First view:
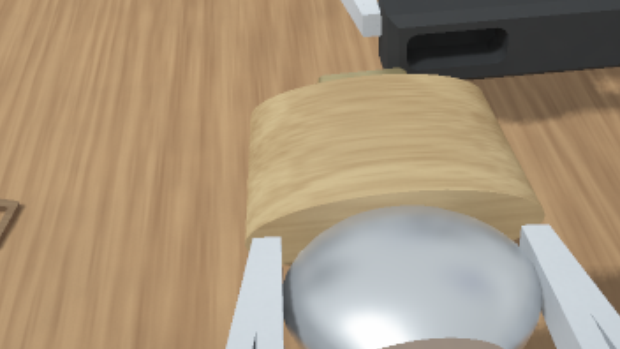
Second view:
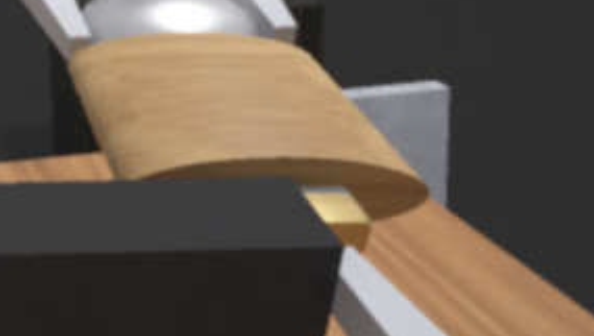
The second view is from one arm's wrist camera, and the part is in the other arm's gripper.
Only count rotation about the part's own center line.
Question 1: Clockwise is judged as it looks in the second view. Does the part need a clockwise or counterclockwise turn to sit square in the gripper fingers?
counterclockwise
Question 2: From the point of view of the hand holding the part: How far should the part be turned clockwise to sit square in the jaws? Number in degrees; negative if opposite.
4
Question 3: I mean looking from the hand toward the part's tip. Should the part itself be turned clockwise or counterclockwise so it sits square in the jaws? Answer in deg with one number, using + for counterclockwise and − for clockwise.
-4
